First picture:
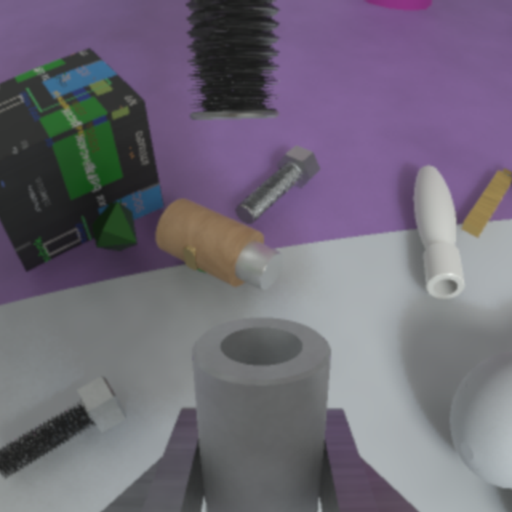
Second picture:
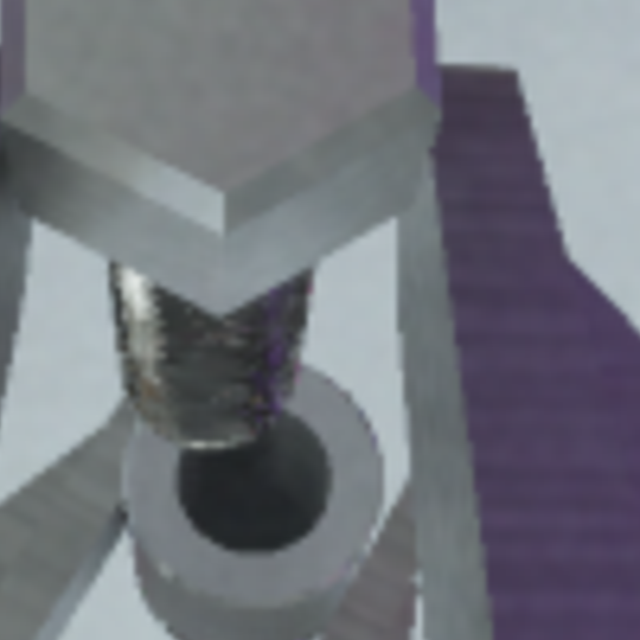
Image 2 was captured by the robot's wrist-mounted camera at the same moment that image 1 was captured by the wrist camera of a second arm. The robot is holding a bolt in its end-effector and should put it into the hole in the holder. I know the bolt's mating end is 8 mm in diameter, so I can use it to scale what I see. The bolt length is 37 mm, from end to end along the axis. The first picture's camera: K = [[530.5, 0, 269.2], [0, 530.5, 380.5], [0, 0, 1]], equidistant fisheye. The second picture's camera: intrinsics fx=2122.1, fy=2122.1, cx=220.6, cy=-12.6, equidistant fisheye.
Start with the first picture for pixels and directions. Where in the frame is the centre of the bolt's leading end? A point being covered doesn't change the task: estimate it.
[234, 117]

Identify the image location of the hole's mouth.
[261, 345]

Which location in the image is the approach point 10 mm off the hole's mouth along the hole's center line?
[261, 252]

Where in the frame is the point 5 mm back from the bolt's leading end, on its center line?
[233, 62]

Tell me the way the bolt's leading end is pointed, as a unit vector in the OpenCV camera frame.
[0.01, 0.87, 0.50]

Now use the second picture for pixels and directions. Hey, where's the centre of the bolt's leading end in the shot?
[208, 366]

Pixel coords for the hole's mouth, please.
[254, 478]

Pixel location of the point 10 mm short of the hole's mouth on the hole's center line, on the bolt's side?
[259, 436]

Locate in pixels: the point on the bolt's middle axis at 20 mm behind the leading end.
[212, 201]

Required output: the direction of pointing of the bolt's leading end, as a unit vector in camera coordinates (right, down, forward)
[-0.01, 0.46, 0.89]

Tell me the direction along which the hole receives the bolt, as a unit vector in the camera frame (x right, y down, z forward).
[-0.01, 0.43, 0.90]

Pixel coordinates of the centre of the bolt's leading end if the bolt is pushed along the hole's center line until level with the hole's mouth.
[206, 476]

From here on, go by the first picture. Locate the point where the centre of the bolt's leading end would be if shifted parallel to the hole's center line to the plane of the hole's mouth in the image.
[238, 350]

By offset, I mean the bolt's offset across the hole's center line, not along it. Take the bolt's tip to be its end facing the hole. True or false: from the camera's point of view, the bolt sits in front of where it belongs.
True

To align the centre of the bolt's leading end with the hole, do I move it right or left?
right

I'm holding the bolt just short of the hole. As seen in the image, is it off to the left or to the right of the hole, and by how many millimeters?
To the left, 2.4 mm

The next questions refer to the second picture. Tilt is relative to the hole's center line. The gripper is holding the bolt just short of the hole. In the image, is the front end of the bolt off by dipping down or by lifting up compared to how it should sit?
down

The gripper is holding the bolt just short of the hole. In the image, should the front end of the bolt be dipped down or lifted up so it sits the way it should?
up

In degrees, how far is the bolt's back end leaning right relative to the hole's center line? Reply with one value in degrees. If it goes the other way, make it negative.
0
